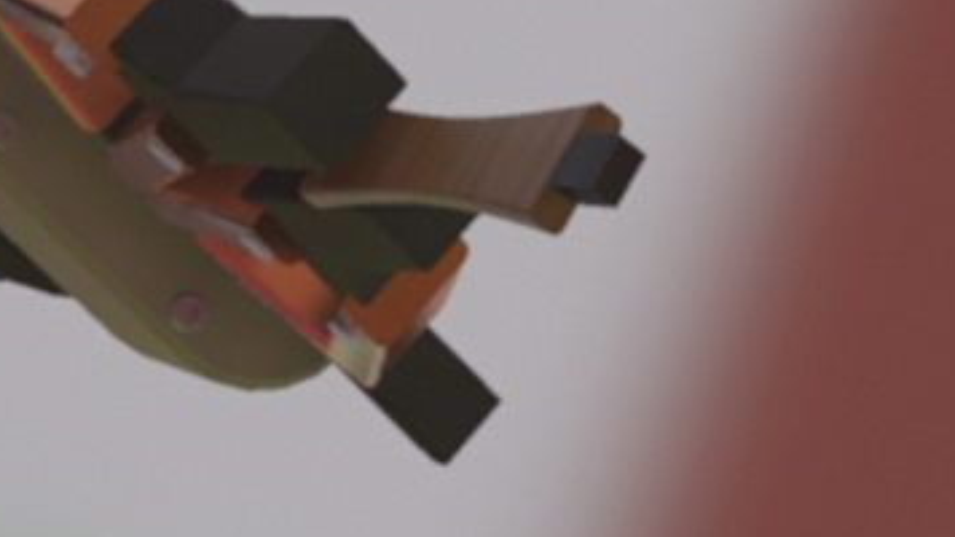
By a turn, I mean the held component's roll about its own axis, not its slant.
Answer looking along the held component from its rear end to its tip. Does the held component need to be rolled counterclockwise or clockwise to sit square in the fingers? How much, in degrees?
11° counterclockwise
